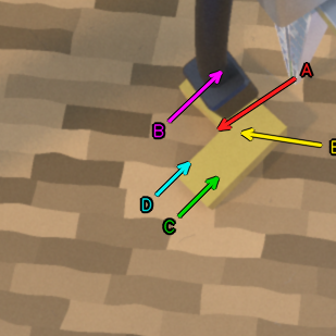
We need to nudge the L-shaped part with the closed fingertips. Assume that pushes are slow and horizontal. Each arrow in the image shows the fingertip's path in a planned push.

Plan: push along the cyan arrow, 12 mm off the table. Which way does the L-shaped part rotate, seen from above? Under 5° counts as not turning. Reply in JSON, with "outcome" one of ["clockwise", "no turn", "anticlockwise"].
{"outcome": "no turn"}
